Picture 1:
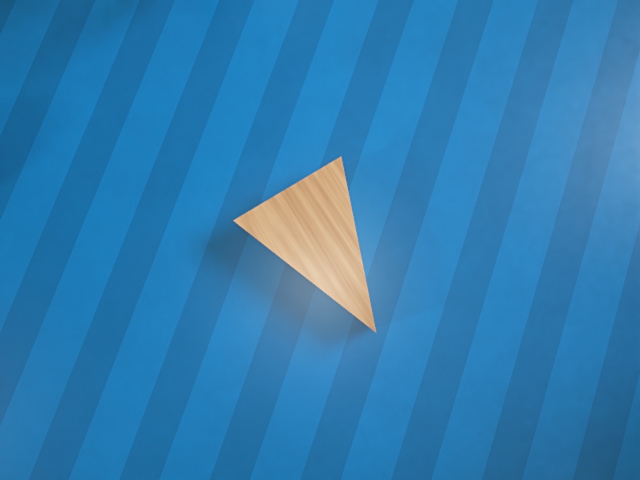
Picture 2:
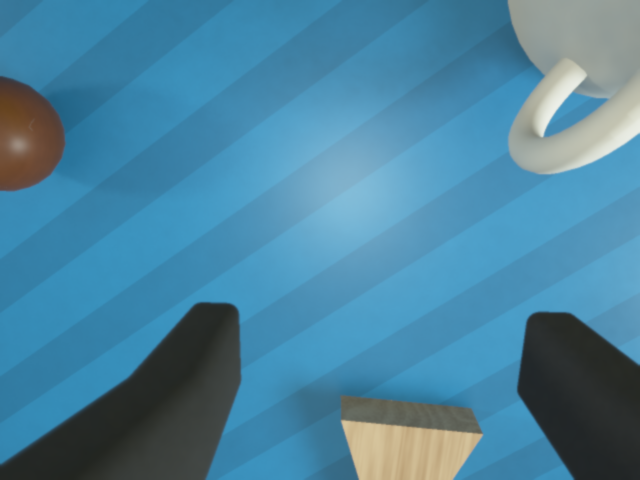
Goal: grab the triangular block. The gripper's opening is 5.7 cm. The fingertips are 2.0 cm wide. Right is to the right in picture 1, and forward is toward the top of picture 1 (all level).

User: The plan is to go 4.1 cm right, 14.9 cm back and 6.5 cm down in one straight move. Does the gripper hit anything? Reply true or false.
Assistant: false
